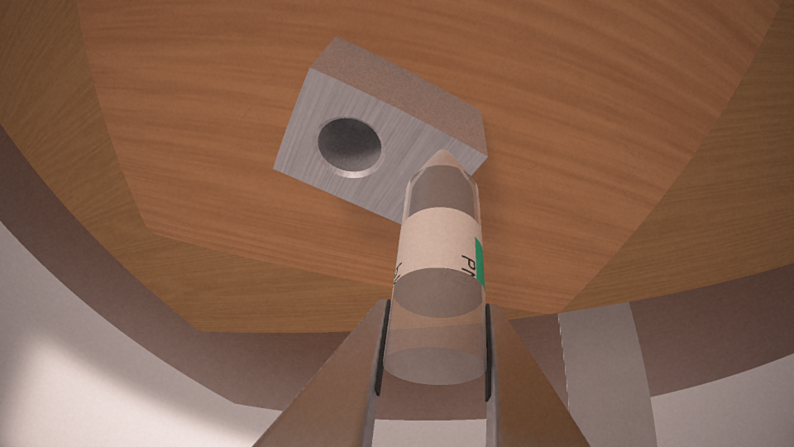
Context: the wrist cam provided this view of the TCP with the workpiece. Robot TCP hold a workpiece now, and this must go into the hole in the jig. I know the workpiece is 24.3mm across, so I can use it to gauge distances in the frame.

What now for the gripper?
Shift the workpiece 38 mm to the left and 14 mm further from the camera. Then slide it straight in.
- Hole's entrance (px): x=348, y=148
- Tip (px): x=443, y=155
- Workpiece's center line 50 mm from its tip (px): x=440, y=260
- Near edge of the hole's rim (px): x=351, y=121
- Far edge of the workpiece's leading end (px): x=441, y=162
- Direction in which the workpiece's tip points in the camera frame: [0.11, -0.73, 0.67]
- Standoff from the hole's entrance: 11 mm
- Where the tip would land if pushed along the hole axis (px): x=443, y=140
